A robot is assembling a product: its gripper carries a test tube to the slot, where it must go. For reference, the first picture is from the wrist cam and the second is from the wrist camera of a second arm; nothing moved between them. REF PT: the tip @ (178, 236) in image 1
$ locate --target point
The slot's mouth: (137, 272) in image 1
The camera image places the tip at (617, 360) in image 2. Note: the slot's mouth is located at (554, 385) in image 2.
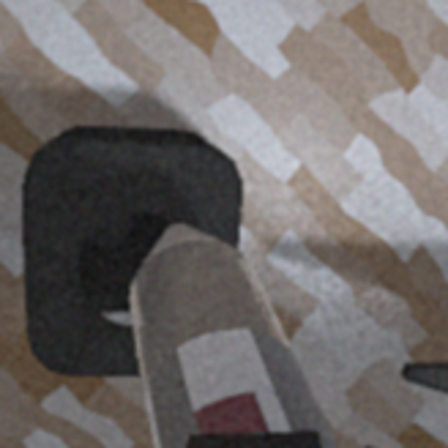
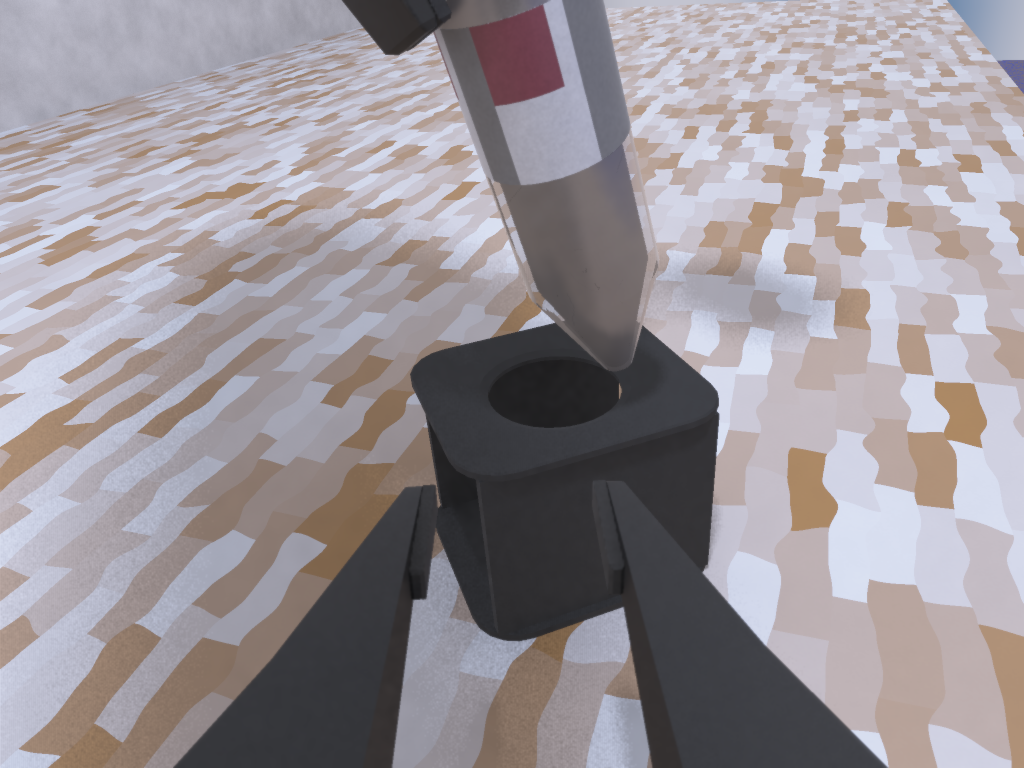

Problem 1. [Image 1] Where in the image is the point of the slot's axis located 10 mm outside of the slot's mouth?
(139, 286)
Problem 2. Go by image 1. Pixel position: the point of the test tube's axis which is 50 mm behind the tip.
(224, 391)
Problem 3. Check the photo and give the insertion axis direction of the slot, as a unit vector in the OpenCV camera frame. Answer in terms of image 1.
[-0.33, -0.28, 0.90]
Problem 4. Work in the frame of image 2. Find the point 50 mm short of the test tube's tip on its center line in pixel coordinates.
(554, 144)
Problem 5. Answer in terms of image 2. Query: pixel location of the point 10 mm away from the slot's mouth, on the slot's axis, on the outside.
(551, 346)
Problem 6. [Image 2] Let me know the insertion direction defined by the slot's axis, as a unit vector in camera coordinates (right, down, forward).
[0.07, 0.85, 0.52]
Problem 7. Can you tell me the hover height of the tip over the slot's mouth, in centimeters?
0.79 cm
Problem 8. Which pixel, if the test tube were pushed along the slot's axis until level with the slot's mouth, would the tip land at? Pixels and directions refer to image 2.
(617, 392)
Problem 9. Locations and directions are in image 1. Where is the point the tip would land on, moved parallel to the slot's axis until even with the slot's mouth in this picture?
(175, 228)
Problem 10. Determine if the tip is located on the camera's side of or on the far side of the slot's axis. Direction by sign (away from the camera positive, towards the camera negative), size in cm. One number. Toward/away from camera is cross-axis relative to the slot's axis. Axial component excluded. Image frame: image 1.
-0.91
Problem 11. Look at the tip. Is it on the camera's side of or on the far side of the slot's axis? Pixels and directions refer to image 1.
Camera's side
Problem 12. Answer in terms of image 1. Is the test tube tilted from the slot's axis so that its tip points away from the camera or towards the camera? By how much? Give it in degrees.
Towards, 16°
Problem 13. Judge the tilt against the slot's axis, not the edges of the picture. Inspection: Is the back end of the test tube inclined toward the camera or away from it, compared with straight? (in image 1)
The back end is inclined 16° away from the camera.
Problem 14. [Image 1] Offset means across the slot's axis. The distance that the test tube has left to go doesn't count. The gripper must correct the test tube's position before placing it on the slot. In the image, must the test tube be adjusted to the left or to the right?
To the left
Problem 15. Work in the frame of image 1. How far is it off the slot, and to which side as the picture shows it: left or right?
11.0 mm to the right
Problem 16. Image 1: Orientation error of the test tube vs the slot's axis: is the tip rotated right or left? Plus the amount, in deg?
Left, 1°
